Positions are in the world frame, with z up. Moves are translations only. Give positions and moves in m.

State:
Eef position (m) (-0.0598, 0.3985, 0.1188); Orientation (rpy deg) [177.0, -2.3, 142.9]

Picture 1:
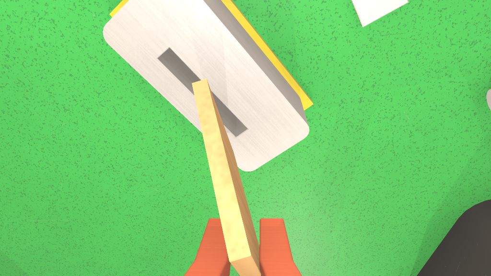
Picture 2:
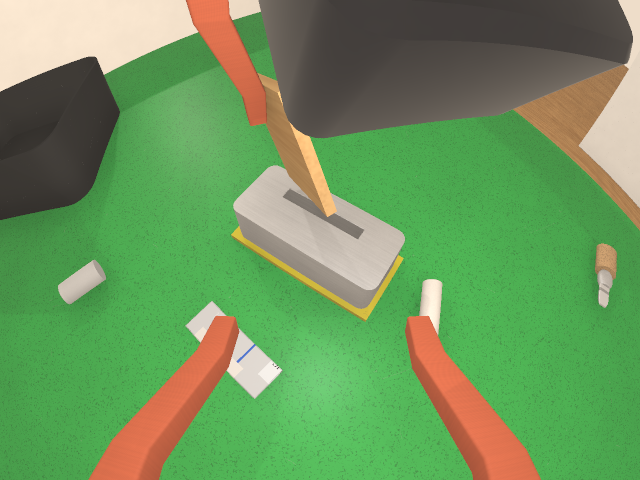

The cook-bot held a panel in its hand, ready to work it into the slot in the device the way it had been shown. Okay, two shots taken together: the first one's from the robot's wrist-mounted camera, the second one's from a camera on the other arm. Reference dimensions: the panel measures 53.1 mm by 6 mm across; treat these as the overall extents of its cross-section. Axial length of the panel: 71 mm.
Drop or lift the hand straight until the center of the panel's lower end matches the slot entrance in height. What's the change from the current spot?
(0.0000, 0.0000, -0.0154)
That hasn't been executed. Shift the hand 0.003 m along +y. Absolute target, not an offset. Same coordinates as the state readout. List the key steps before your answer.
Now at (-0.0598, 0.3985, 0.1188)
Move by (0.0000, 0.0030, 0.0000)
x: -0.0598 + 0.0000 = -0.0598
y: 0.3985 + 0.0030 = 0.4015
z: 0.1188 + 0.0000 = 0.1188
=> (-0.0598, 0.4015, 0.1188)
